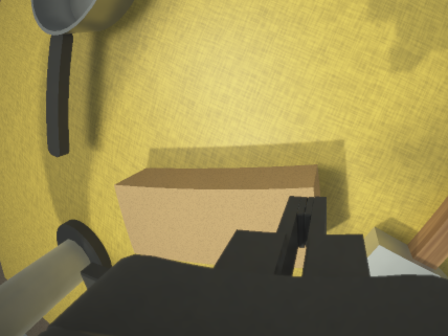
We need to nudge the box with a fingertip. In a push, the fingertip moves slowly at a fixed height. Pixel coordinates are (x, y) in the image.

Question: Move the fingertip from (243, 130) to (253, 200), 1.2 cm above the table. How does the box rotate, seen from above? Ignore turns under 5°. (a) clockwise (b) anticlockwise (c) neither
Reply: a

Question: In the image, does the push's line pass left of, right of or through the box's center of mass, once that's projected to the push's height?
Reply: Right of it

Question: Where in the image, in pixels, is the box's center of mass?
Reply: (218, 214)

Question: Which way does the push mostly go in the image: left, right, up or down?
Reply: down
